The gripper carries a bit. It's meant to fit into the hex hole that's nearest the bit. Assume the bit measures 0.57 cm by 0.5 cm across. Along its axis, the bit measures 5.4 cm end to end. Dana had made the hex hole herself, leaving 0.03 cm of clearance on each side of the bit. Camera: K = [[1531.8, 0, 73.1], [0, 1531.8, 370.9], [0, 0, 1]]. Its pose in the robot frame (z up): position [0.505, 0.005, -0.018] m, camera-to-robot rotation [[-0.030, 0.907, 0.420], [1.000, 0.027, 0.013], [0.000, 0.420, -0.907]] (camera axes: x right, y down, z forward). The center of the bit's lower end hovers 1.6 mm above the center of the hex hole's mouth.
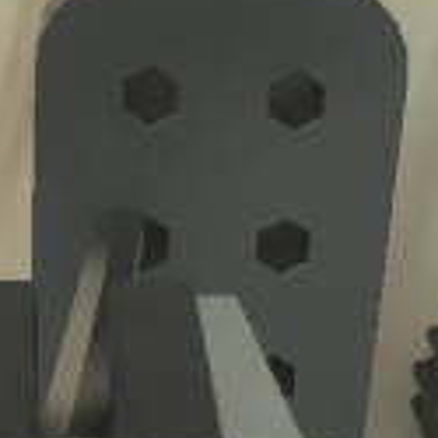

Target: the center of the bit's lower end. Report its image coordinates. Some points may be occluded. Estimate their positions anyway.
(120, 229)

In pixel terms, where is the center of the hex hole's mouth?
(143, 244)

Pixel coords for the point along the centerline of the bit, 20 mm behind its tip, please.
(104, 299)

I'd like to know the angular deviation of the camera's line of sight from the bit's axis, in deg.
19.8

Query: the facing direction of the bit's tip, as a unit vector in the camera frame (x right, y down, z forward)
[0.10, -0.42, 0.90]

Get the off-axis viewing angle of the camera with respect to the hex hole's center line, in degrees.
20.2

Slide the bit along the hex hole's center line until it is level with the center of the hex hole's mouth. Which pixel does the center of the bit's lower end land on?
(120, 224)

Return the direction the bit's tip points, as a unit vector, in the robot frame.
[0.00, 0.10, -0.99]

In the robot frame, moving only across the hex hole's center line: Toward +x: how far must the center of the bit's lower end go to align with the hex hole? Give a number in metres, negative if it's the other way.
0.0022

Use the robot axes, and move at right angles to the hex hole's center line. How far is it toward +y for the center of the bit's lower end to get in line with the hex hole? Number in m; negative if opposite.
0.0026

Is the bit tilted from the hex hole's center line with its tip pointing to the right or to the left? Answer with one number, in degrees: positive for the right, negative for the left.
5.8

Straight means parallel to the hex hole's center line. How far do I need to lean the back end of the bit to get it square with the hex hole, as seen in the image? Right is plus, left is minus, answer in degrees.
5.8°

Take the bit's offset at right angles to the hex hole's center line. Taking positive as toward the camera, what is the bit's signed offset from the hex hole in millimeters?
+2.5 mm

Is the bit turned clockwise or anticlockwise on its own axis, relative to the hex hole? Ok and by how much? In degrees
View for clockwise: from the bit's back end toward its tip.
1.7° anticlockwise
